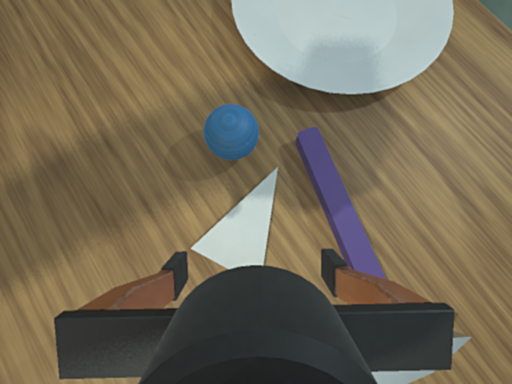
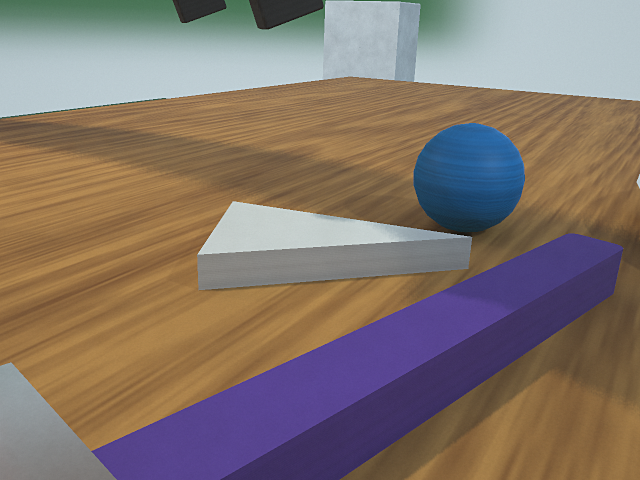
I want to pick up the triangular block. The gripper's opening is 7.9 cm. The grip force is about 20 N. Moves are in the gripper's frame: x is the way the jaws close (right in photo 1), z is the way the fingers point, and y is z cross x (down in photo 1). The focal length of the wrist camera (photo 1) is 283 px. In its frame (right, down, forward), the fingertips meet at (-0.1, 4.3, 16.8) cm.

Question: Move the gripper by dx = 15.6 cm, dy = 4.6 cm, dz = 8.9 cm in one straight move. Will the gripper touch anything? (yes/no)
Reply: yes

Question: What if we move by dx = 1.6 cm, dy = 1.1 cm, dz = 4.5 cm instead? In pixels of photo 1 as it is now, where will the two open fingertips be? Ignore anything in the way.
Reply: (223, 258) and (328, 256)

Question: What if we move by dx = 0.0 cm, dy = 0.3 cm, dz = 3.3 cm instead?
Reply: (198, 253) and (309, 251)
